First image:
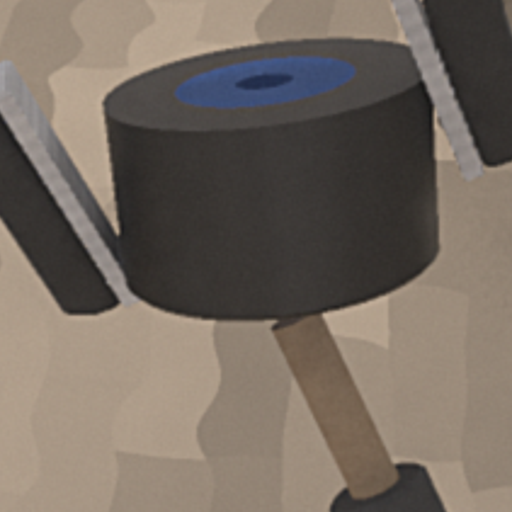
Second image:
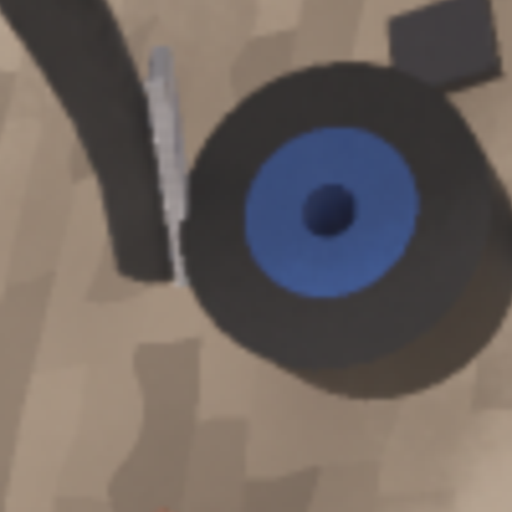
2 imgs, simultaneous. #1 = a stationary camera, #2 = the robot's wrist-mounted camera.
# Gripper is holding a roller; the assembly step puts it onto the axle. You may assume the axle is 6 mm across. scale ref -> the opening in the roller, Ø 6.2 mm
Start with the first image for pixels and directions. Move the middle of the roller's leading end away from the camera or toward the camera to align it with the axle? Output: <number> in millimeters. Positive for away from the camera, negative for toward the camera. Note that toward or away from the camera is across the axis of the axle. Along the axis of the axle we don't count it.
0
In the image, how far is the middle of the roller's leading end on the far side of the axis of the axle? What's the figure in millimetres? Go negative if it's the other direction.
0
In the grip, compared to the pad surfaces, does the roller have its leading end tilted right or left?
left
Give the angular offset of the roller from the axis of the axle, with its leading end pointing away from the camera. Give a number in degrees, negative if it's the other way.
10
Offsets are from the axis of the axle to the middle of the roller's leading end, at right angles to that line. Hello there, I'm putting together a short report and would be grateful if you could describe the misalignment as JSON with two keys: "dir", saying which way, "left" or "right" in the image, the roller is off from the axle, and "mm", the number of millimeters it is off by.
{"dir": "right", "mm": 1}
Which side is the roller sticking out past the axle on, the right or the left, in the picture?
right
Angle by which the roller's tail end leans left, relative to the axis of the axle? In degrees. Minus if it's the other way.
-19
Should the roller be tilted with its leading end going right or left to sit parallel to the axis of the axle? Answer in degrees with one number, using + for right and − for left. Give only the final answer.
19
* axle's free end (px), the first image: (294, 317)
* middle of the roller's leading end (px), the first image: (279, 265)
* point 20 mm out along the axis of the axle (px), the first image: (219, 161)
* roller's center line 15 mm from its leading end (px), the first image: (269, 136)
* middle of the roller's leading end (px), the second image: (379, 259)
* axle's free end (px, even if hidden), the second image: (384, 270)
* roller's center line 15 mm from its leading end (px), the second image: (345, 226)
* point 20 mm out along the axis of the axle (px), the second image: (402, 242)
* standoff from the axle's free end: 6 mm
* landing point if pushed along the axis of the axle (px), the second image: (375, 268)
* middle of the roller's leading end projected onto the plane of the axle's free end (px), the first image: (303, 314)
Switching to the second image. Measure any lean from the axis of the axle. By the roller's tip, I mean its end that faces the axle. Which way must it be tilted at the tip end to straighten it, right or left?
left
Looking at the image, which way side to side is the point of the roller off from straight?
Right
